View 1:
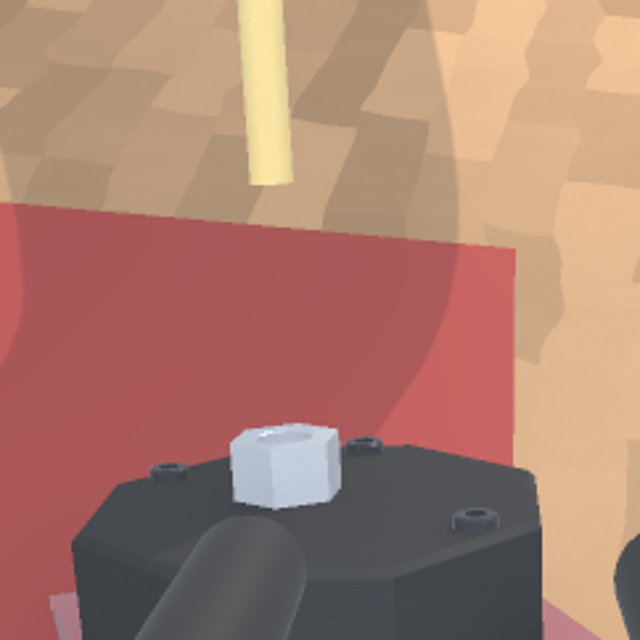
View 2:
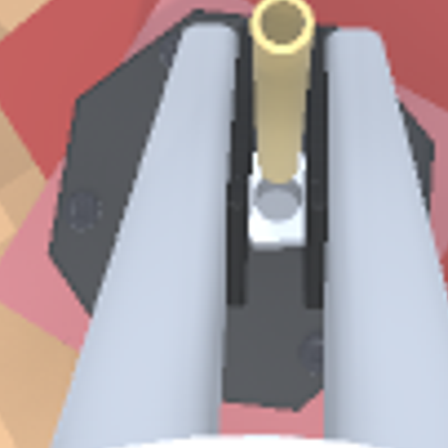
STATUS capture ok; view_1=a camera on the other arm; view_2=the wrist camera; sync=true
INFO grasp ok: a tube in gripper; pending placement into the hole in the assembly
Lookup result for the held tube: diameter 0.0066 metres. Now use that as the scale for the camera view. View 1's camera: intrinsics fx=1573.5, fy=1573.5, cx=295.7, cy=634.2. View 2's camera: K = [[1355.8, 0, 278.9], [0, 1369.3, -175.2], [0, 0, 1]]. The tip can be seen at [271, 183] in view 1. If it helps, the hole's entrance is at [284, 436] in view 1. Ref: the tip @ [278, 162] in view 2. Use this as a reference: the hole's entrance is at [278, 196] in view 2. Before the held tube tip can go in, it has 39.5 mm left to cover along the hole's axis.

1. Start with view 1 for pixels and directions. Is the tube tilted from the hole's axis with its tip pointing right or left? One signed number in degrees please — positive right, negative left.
0
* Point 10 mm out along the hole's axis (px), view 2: [278, 187]
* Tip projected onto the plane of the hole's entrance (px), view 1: [288, 435]

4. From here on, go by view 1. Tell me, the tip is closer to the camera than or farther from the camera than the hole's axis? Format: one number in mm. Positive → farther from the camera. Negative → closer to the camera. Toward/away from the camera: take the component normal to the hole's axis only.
1

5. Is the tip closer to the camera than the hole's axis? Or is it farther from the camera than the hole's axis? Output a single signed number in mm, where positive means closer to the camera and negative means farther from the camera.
-1

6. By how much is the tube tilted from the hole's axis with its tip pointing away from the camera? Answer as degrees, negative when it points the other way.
0
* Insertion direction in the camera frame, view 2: [-0.01, 0.41, 0.91]
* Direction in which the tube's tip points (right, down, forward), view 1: [0.06, 0.93, 0.35]
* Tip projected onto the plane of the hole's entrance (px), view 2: [277, 201]
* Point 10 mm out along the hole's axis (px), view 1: [280, 375]
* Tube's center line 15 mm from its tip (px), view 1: [264, 79]
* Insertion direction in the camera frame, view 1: [0.06, 0.93, 0.35]
